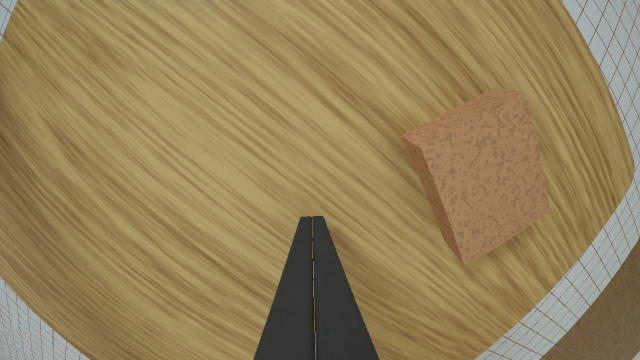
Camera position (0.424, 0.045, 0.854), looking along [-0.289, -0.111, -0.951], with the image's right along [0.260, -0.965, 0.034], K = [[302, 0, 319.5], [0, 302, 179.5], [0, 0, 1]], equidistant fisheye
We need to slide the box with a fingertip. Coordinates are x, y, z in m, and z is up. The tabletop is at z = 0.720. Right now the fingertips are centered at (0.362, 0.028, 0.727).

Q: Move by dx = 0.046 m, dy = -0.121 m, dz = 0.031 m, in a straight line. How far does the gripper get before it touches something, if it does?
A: About 0.054 m
